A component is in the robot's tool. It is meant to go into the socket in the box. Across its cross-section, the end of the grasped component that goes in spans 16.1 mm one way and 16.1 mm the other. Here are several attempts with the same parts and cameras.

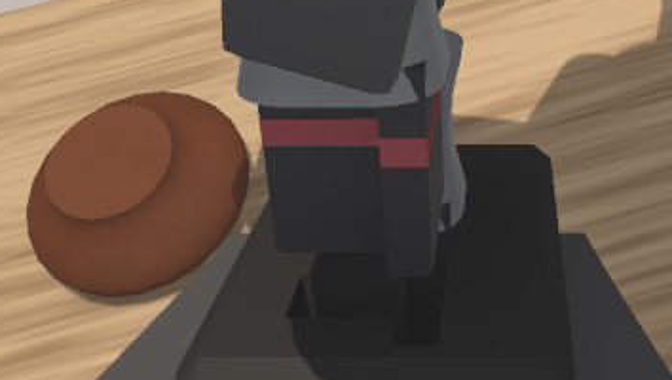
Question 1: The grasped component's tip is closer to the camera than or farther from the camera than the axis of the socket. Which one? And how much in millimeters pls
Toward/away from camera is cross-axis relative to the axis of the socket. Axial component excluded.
0.0 mm

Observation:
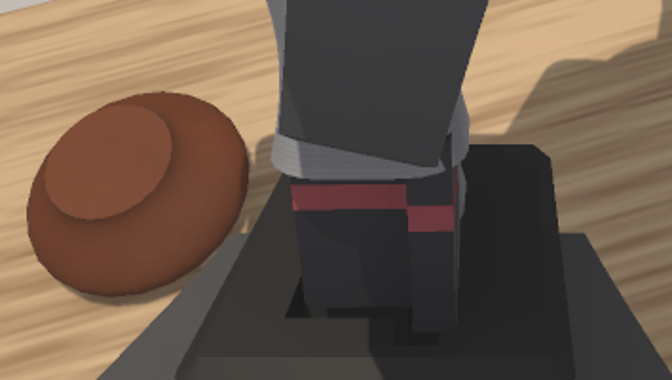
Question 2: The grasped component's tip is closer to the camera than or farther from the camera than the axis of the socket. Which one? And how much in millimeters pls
Farther, 1.0 mm

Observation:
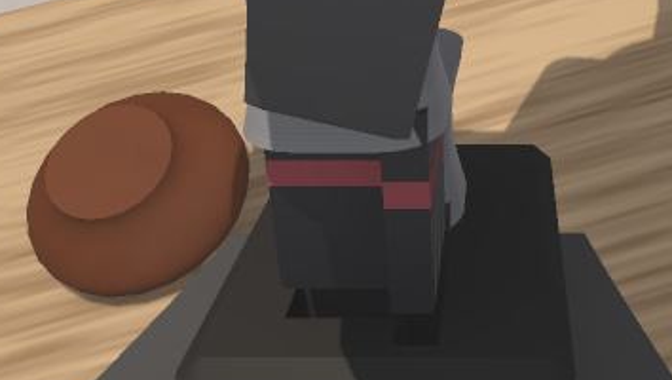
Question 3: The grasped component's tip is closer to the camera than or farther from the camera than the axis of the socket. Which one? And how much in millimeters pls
0.0 mm

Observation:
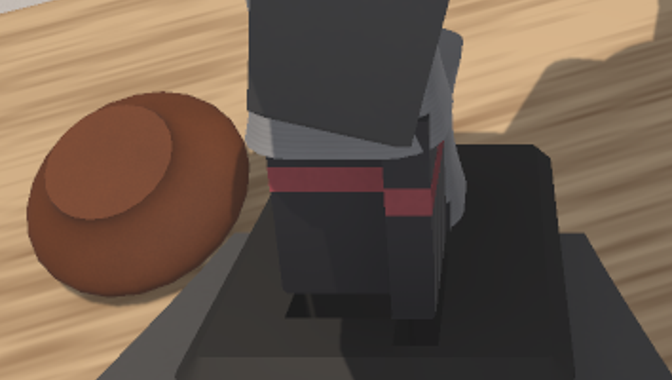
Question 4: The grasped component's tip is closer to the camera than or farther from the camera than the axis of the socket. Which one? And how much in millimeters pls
0.0 mm

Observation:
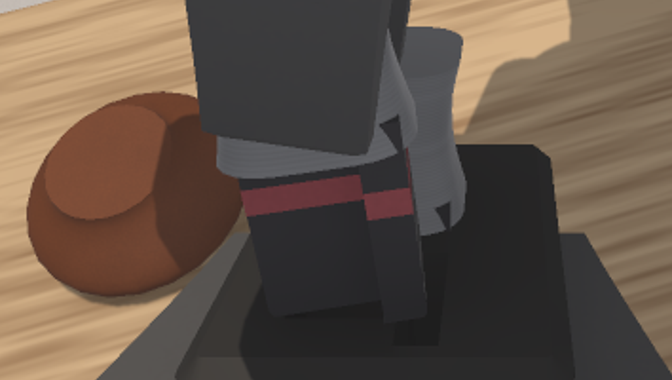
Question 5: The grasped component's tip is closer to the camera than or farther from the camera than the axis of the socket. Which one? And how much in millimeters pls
Farther, 0.4 mm

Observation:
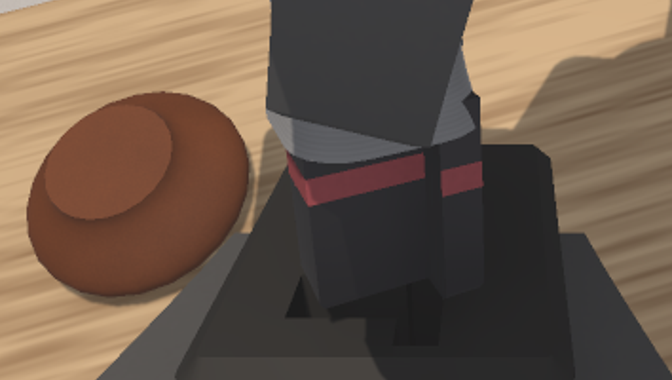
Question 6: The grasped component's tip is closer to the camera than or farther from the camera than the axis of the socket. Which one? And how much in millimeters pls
Farther, 0.1 mm

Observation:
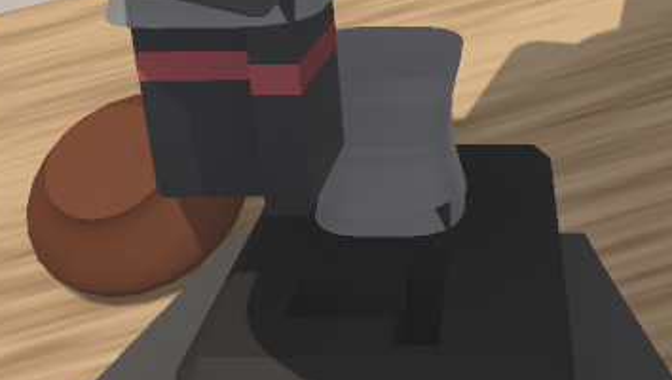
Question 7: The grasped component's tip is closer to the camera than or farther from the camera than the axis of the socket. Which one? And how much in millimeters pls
Farther, 3.1 mm

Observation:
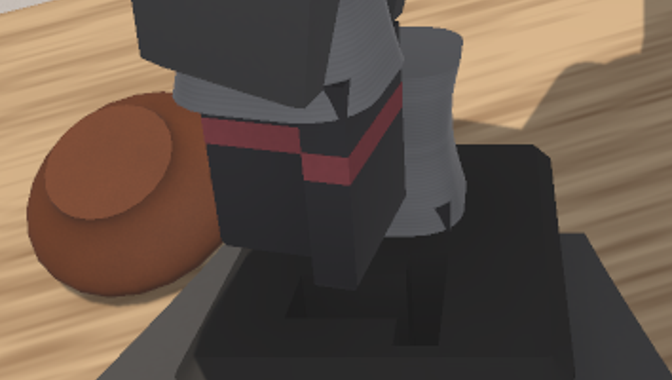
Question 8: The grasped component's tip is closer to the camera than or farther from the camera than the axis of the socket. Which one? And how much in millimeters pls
Farther, 1.3 mm
